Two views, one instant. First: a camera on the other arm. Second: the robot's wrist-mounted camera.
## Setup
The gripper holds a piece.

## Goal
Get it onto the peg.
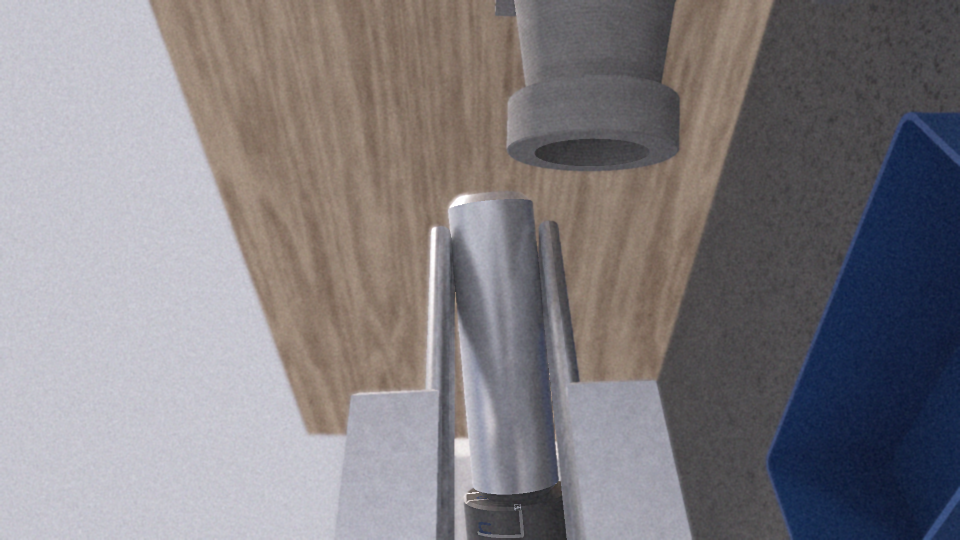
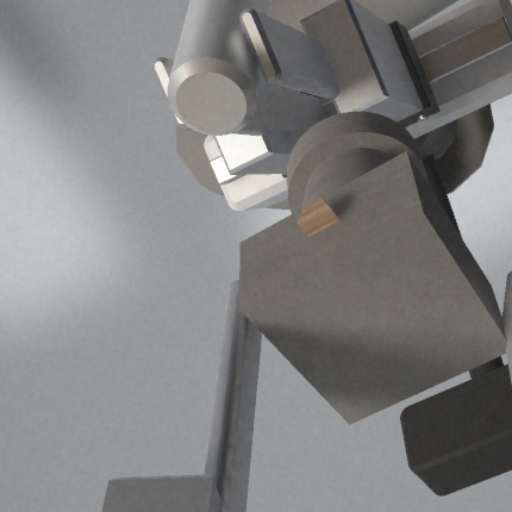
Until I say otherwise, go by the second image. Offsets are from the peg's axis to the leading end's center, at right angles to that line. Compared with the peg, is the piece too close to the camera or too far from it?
Too far

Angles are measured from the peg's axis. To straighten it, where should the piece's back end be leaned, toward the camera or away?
It should be leaned away from the camera.

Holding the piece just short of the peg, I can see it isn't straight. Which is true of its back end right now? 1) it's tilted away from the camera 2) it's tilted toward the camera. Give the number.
2

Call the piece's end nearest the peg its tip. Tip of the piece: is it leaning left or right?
Left.

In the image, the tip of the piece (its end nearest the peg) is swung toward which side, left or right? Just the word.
left

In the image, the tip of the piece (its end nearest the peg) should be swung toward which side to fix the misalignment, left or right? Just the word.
right

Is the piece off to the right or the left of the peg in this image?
The right

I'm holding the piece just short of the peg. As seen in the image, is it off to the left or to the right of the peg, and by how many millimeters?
To the right, 31 mm
